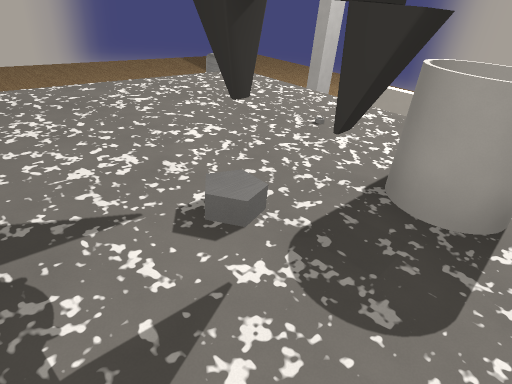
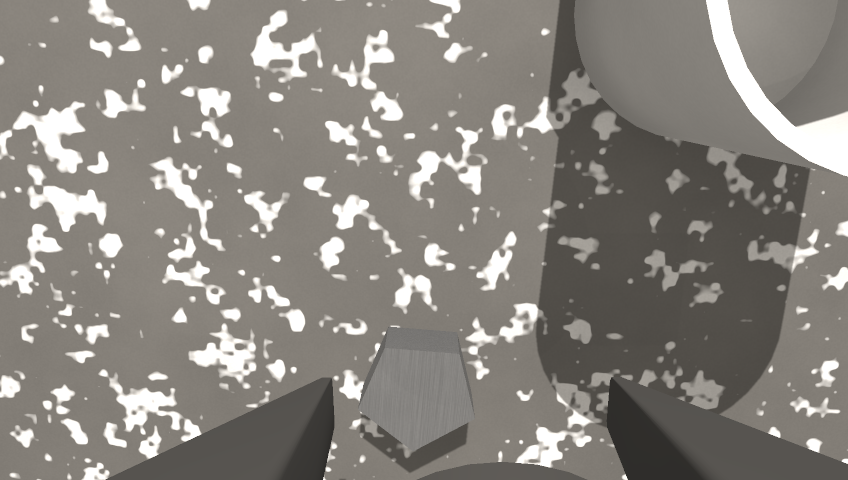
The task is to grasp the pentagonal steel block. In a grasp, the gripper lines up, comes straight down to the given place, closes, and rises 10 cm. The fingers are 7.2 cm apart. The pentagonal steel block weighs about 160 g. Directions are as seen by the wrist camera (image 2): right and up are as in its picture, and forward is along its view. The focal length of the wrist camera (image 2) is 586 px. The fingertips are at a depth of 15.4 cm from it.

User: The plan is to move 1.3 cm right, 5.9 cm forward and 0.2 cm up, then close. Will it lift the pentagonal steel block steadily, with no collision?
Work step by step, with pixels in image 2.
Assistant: Open fingertips: (393, 350) and (592, 350)
Their height above the table: 0.5 cm
Way in: a finger hits the pentagonal steel block at (391, 351).
Answer: No.

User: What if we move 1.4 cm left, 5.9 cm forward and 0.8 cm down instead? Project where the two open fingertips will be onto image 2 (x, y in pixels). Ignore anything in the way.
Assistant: (319, 378) and (518, 378)

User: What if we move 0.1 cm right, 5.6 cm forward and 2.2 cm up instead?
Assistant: (361, 296) and (562, 296)
